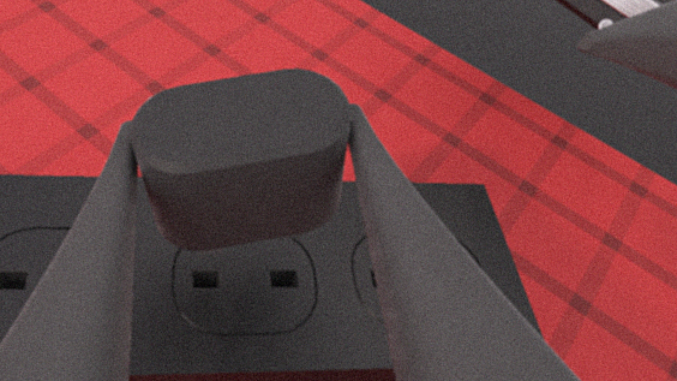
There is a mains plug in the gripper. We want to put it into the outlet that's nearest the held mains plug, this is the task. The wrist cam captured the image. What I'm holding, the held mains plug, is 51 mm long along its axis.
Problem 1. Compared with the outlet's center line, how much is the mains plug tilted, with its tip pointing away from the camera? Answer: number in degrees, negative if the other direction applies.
2
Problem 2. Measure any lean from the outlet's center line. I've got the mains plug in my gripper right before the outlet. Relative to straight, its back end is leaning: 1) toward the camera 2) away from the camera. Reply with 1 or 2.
1
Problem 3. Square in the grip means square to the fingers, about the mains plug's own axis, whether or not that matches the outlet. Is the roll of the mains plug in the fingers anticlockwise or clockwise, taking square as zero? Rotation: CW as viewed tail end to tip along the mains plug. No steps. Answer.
anticlockwise
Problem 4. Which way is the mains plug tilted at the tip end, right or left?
Right
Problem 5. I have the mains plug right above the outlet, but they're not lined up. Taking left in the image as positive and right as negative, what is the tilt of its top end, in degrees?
9°
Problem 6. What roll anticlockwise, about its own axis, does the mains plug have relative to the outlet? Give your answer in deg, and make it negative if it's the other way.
7
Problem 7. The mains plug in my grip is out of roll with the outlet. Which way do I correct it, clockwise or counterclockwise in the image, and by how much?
Clockwise, by 7°.
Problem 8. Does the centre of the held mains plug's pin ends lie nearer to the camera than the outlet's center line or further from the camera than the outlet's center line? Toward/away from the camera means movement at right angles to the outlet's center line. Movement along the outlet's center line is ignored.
further
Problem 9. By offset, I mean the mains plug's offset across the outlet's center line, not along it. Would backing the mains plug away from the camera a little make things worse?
Yes
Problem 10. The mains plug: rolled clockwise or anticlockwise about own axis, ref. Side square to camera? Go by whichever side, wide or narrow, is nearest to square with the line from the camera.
anticlockwise
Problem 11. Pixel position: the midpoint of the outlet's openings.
[245, 278]
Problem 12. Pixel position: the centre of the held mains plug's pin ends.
[250, 240]
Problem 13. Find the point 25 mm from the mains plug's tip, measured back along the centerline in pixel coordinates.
[246, 187]
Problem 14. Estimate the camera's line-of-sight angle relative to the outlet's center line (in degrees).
28
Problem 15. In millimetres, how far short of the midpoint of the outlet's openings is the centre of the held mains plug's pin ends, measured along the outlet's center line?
11 mm
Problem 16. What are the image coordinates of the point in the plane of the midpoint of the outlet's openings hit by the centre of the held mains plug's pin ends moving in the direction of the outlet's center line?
[245, 260]
